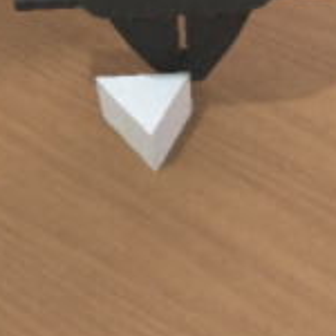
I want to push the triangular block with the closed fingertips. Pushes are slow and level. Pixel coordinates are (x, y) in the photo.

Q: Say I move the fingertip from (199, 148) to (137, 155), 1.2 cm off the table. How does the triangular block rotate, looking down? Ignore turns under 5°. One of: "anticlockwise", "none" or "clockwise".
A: clockwise

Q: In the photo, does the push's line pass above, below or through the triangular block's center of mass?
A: Below it

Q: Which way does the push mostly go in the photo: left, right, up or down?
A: left
